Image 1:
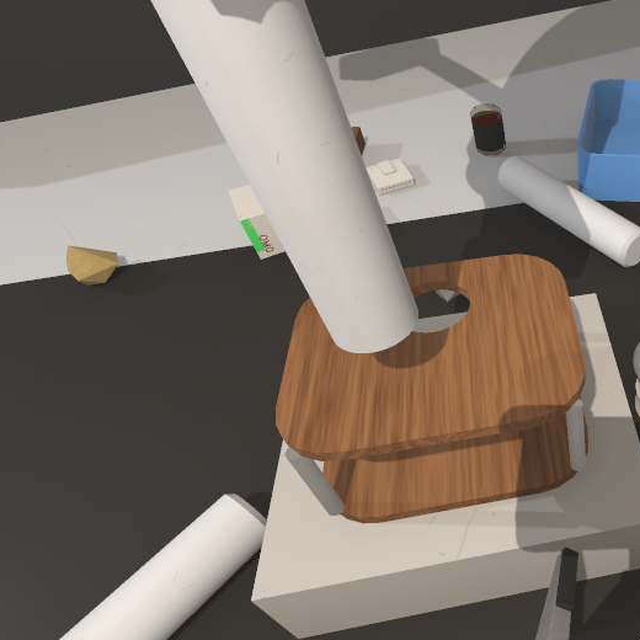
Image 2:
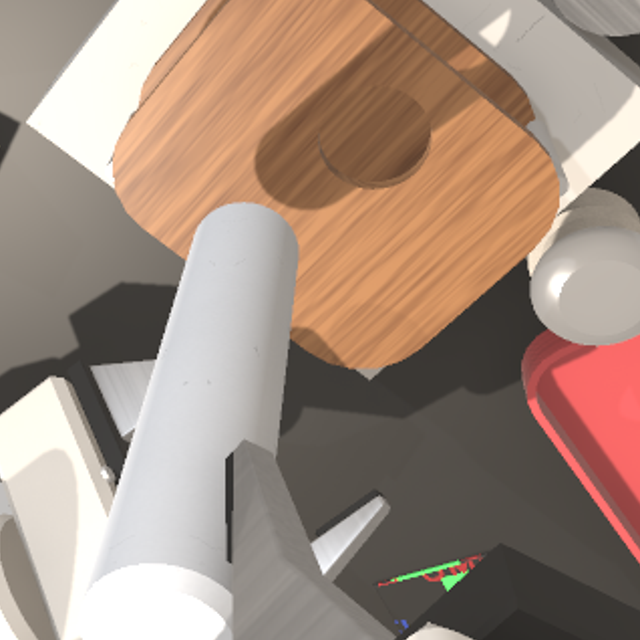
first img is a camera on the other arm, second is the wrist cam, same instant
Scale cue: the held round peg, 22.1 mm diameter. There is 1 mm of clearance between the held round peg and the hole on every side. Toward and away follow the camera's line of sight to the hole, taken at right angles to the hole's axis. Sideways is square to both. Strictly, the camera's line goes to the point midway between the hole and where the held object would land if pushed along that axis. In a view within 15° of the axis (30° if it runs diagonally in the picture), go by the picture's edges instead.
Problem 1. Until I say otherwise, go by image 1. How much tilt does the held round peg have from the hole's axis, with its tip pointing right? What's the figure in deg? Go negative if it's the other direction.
+1

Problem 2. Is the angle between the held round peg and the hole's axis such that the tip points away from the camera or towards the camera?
Towards

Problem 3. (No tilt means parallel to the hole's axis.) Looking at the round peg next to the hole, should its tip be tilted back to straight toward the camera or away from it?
Its tip should be tilted back away from the camera.

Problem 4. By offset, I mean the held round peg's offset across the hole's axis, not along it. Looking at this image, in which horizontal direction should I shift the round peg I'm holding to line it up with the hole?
To the right.

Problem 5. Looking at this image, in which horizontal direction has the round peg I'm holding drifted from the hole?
To the left.

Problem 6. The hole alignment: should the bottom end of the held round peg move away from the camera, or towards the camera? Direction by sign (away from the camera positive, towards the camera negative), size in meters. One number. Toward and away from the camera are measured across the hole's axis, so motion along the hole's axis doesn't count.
+0.0256

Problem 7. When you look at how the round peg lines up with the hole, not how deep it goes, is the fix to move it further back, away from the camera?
Yes
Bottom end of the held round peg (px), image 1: (378,327)
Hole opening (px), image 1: (432,305)
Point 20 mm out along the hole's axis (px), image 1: (418,256)
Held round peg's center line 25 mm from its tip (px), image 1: (343,250)
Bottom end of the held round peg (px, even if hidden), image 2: (246,246)
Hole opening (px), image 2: (374,138)
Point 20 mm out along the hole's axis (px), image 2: (376,178)
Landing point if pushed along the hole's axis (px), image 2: (253,202)
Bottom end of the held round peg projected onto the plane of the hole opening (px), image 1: (399,378)

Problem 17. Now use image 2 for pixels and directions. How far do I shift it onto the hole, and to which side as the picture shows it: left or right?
25.1 mm to the right

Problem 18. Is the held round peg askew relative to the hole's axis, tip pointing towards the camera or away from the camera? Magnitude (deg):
2° away
